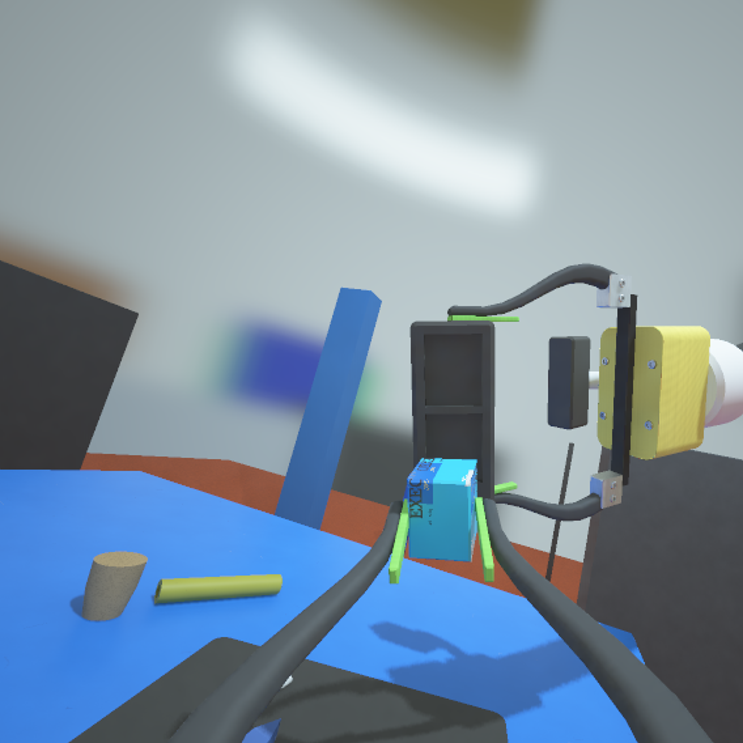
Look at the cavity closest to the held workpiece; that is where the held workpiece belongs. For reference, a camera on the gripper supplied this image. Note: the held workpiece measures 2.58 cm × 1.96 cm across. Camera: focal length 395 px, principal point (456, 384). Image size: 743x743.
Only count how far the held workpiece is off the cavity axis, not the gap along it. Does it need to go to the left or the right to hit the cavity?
right
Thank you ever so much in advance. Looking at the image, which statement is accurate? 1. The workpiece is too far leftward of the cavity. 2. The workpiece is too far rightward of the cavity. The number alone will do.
1
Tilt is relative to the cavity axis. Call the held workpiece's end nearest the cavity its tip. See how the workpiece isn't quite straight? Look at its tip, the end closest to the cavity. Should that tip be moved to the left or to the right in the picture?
Left
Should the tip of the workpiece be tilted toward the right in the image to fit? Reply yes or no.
no
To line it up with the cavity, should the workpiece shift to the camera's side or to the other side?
the camera's side
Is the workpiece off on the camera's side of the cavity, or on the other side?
the other side
